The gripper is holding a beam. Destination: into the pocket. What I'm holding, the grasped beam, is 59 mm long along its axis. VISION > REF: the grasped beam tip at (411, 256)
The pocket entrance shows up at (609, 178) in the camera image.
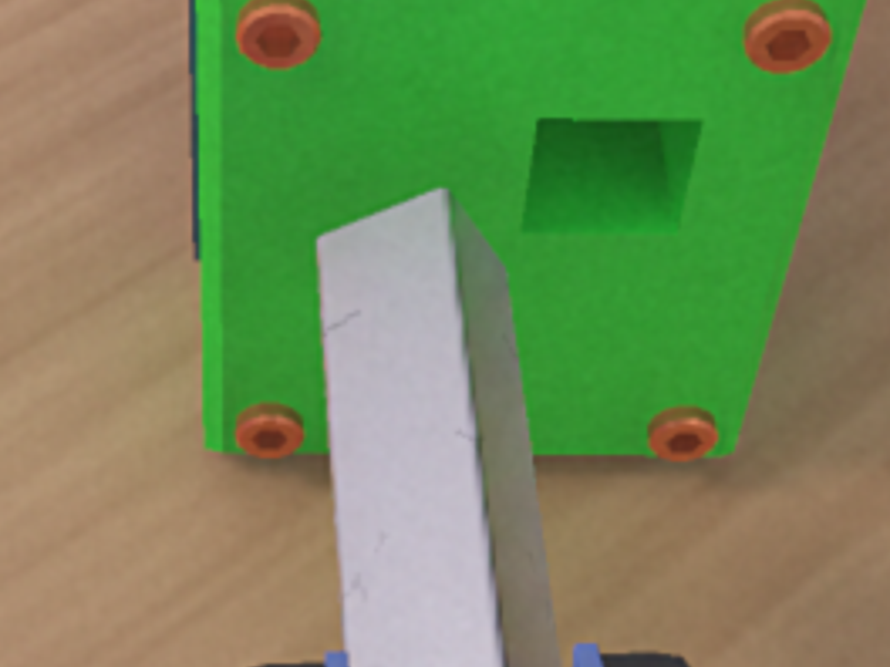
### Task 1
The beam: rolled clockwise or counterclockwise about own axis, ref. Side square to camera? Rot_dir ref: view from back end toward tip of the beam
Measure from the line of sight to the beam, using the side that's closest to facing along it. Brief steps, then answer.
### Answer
Across its tip, its midline runs from (346, 282) to (479, 230)
Square to the camera, that would run from (338, 264) to (485, 249)
So it's rolled about 22° counterclockwise
Final answer: counterclockwise
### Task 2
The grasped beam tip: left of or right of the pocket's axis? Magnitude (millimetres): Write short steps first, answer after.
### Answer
Tip at (411, 256), pocket at (609, 178)
Gap along the axis ≈ 10.3 mm
Pushed straight in, it lands at (405, 150)
Its miss has a component of 199.8 px left
Scale that way ≈ 14.15 px/mm
Offset = 199.8 / 14.15 = 14.1 mm
Final answer: left, 14.1 mm
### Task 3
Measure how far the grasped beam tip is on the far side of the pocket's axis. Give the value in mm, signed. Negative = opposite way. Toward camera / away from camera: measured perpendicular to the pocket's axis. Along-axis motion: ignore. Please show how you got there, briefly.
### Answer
Tip at (411, 256), pocket at (609, 178)
Gap along the axis ≈ 10.3 mm
Pushed straight in, it lands at (405, 150)
Its miss has a component of 50.5 px towards the camera
Scale that way ≈ 9.95 px/mm
Offset = 50.5 / 9.95 = 5.1 mm
Final answer: -5.1
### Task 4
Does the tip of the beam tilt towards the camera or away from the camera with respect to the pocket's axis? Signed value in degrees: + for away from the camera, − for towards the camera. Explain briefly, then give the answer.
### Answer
If it were straight, the beam would be seen about 47° from end-on
It's seen about 48° from end-on
Its back end leans 48 - 47 = 1° away from the camera, so its tip points towards the camera
Final answer: -1
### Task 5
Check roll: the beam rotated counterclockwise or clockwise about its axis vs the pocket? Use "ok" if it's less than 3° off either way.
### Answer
counterclockwise
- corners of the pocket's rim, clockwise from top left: (537, 118), (703, 119), (677, 234), (520, 233)
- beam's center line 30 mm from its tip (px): (450, 631)
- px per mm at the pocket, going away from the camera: 9.8
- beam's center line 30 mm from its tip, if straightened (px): (433, 630)
